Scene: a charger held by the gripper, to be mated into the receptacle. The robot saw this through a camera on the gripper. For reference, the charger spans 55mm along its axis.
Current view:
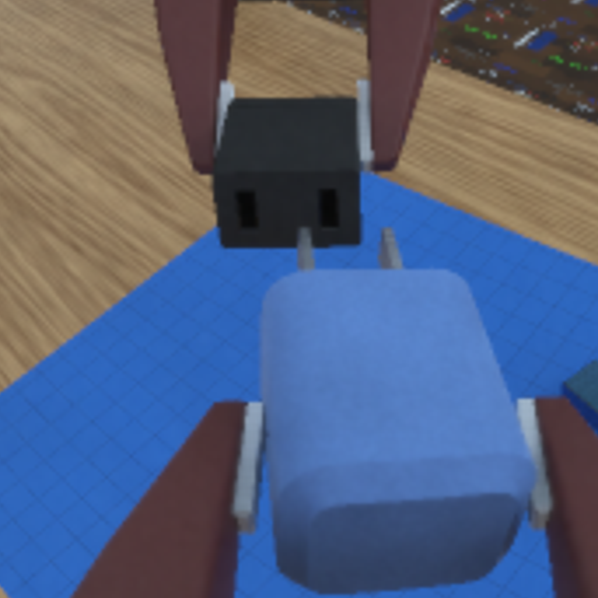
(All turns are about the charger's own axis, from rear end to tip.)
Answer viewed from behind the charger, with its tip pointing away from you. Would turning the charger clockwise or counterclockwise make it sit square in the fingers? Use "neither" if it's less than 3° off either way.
Counterclockwise

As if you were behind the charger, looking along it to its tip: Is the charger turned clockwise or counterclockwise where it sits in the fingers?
Clockwise

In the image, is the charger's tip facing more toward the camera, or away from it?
Away
